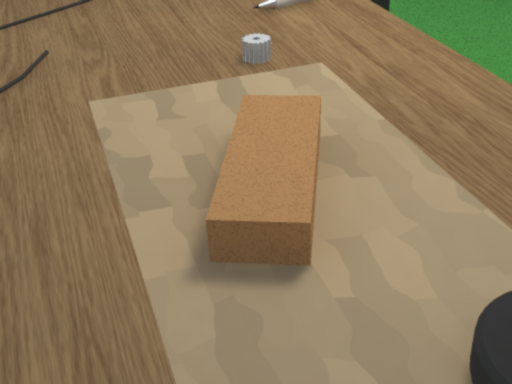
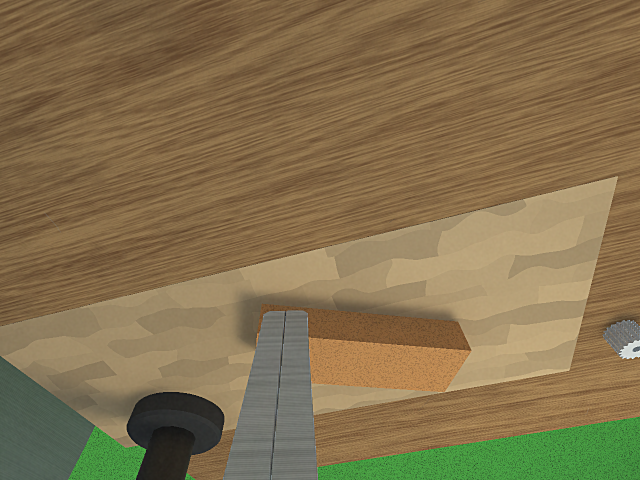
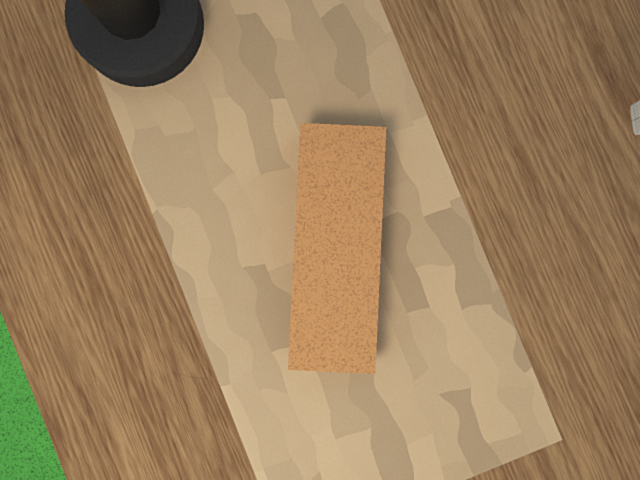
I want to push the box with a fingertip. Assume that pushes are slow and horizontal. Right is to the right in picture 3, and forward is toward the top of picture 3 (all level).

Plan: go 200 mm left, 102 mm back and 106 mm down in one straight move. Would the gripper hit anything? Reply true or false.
true
